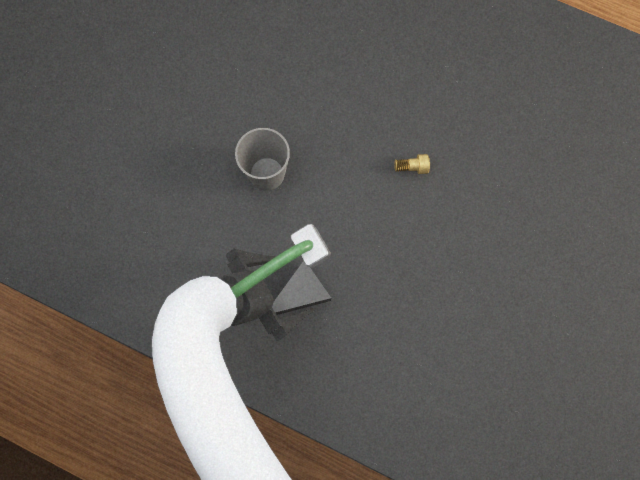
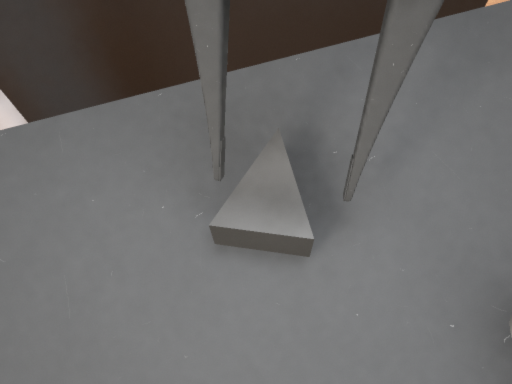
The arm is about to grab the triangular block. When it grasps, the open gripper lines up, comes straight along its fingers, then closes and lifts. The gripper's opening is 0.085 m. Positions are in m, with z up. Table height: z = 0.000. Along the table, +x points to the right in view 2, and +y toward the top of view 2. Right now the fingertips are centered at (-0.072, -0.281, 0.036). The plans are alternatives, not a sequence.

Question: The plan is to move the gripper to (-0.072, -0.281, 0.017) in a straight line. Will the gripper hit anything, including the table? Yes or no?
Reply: No

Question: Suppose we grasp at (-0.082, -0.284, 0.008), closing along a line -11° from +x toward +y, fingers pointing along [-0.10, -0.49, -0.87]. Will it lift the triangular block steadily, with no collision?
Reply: Yes

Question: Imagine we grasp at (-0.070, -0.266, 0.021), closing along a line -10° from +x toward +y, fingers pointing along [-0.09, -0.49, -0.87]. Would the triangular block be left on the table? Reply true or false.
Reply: false
